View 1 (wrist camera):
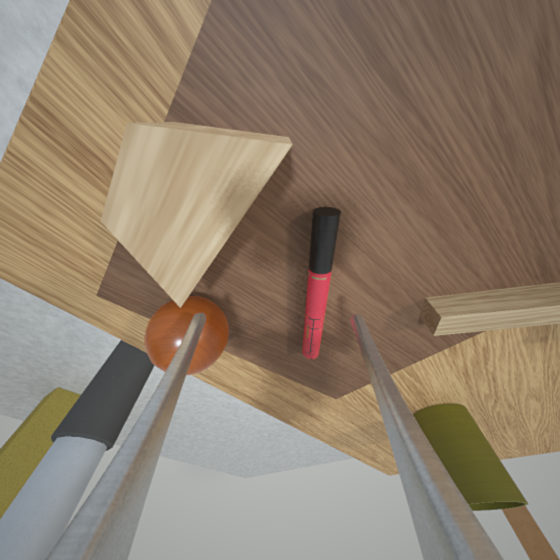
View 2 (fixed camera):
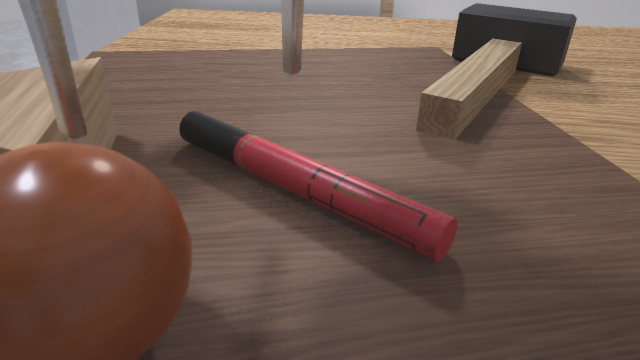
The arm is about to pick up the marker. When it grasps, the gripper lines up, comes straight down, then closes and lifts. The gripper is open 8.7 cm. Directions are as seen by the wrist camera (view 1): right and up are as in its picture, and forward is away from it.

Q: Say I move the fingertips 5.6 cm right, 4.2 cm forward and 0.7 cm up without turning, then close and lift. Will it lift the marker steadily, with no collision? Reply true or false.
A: true

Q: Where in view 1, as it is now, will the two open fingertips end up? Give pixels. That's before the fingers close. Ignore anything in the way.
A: [294, 298] and [403, 299]

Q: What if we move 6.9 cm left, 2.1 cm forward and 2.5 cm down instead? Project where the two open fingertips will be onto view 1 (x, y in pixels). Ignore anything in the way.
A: [116, 346] and [241, 347]
